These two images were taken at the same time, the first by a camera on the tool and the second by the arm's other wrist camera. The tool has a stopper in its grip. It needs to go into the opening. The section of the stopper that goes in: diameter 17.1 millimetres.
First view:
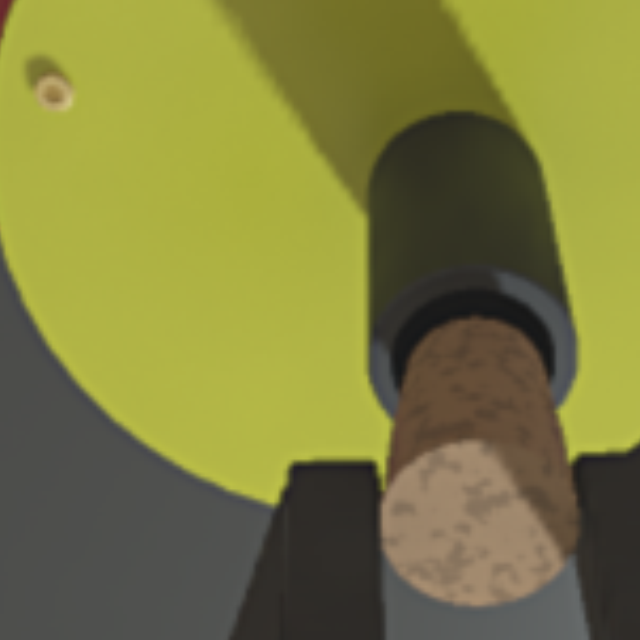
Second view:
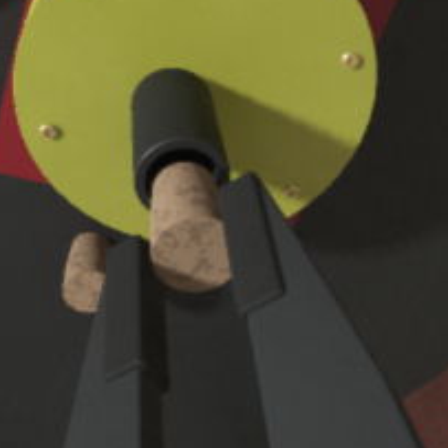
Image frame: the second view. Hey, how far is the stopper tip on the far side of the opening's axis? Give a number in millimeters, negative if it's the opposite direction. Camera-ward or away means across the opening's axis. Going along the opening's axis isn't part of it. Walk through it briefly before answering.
The second view: tip at x=183, y=189, opening at x=182, y=181
The first view: tip at x=475, y=379, opening at x=473, y=363
Let g be the gap along the axis, d the offset away from the second view's camera, and s the offset to the right in the second view
s ≈ 0.0 mm
In the second view it looks 1.8 mm out along the axis: 0.52 g + 0.86 d = 1.8
In the first view it looks 1.7 mm out along the axis: 0.5 g - 0.74 d - 0.44 s = 1.7
Solving: g = 3.4 mm, d = 0.0 mm
Answer: 0.0
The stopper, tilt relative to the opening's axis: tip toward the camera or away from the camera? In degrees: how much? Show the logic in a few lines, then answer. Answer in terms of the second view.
If it were straight, the stopper would be seen about 32° from end-on
It's seen about 31° from end-on
Its back end leans 32 - 31 = 1° toward the camera, so its tip points away from the camera
Answer: Away, 1°
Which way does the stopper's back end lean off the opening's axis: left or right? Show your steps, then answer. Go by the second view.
Tip at x=183, y=189
20 mm back along its center line: x=193, y=238
If it were straight, that would be at x=190, y=240
The difference has a component of 3.4 px right
At about 4.9 px/mm, that's 3.4 / 4.9 = 0.7 mm
Its back end leans asin(0.7 / 20) = 2° that way, so its tip points left
Answer: Right
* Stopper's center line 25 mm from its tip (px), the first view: x=478, y=519
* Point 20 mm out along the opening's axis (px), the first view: x=483, y=469
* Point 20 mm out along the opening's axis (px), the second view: x=189, y=230
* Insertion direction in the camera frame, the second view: [-0.03, -0.56, 0.82]
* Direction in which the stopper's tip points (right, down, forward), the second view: [-0.06, -0.55, 0.83]
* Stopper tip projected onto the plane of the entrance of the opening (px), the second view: x=182, y=181
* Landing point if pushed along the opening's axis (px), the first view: x=473, y=362
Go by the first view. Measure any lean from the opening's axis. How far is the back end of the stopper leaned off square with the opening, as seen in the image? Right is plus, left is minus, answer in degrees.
-2°
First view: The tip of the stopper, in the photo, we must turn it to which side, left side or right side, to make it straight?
left
